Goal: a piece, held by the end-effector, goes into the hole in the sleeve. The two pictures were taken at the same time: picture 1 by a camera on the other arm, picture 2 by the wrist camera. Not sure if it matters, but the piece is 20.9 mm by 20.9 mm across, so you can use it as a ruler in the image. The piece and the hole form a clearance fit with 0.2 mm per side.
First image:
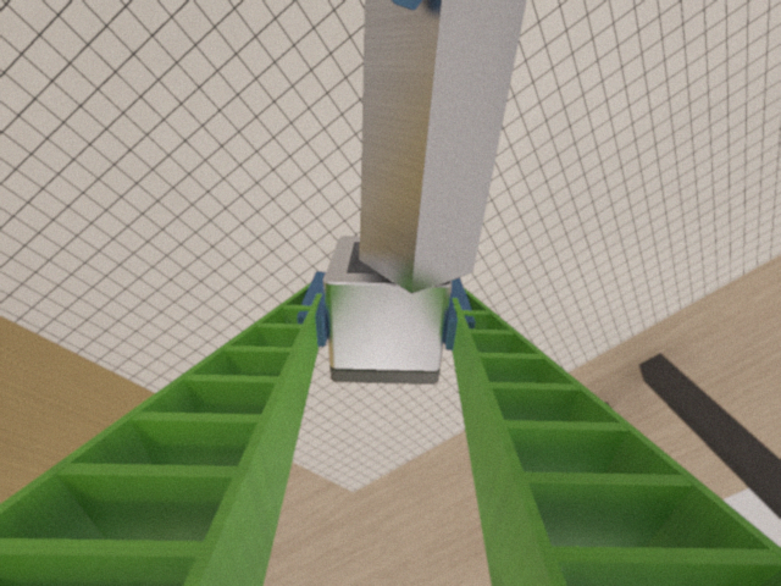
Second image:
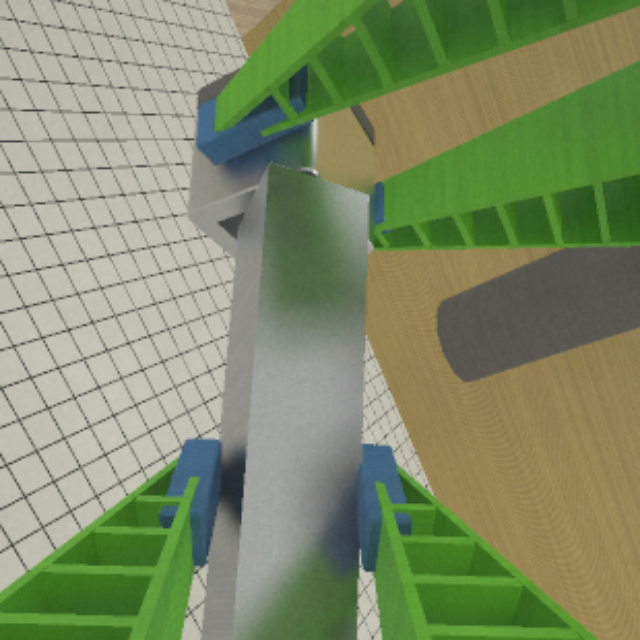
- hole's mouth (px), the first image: (388, 257)
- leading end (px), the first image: (415, 269)
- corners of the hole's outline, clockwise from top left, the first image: (354, 241), (423, 244), (429, 275), (346, 273)
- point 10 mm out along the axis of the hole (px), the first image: (389, 222)
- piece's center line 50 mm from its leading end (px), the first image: (440, 33)
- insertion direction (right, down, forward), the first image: [-0.04, 0.87, 0.50]
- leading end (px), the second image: (300, 207)
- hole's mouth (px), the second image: (283, 235)
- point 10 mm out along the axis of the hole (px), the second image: (281, 275)
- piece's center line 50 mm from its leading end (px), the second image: (287, 436)
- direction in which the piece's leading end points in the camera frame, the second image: [0.05, -0.97, 0.25]
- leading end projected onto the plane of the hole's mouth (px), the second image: (301, 204)
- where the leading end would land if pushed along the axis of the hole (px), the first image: (415, 271)
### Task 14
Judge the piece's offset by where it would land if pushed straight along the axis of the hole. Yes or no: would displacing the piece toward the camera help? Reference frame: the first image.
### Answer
No
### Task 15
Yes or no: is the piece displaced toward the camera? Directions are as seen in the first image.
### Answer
Yes
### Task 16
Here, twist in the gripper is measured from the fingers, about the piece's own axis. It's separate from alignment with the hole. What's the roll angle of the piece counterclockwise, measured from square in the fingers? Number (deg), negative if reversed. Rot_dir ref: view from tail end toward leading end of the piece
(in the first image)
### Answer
-20
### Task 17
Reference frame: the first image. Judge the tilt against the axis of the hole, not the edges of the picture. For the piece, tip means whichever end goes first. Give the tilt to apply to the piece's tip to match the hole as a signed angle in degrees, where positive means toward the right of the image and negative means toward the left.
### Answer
+2°
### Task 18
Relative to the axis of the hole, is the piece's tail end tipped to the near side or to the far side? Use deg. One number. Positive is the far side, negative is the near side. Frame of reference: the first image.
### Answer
0
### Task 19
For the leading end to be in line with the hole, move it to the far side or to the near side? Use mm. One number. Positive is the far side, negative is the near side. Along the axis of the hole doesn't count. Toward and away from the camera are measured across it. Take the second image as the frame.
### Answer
11
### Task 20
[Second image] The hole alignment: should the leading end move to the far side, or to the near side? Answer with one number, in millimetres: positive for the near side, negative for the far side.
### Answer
-11
